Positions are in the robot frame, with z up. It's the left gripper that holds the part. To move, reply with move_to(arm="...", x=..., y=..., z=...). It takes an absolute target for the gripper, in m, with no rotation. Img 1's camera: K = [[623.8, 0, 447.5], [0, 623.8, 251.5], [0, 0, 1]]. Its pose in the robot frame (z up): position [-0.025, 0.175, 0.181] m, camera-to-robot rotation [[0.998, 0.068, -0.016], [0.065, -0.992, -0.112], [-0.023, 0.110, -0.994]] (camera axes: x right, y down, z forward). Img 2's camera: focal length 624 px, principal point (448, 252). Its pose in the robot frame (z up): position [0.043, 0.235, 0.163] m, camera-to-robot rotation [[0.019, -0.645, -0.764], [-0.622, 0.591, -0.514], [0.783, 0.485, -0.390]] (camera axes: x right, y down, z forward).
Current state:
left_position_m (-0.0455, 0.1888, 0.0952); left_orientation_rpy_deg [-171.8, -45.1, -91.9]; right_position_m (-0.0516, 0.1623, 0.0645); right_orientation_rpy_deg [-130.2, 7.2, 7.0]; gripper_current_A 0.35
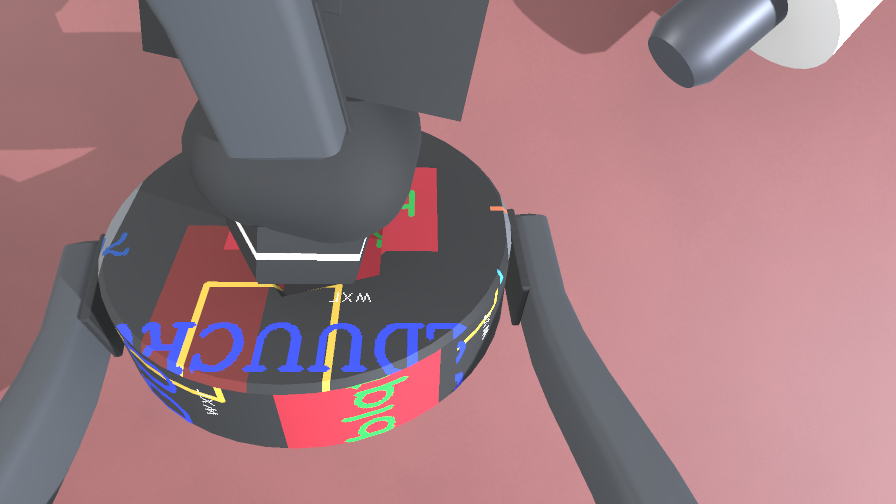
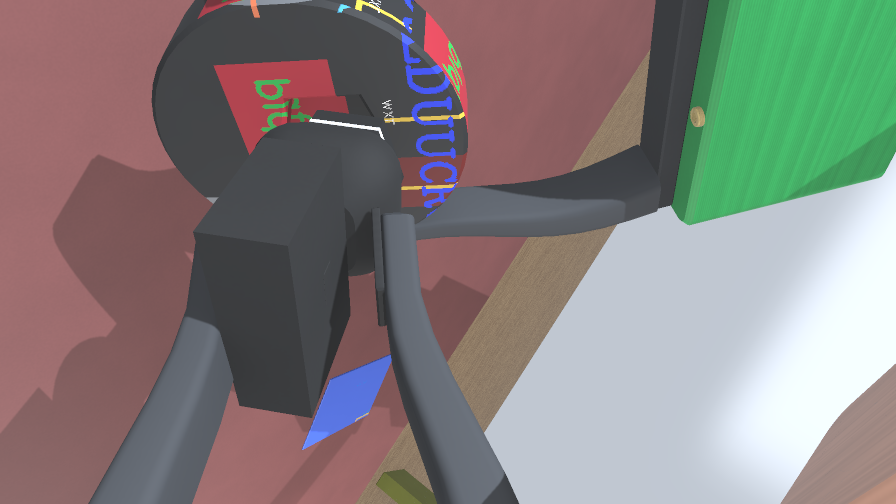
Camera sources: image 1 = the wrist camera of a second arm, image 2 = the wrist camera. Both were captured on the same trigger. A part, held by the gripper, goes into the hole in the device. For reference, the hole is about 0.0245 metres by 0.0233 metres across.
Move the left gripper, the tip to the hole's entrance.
move_to(arm="left", x=-0.0438, y=0.1896, z=0.0898)
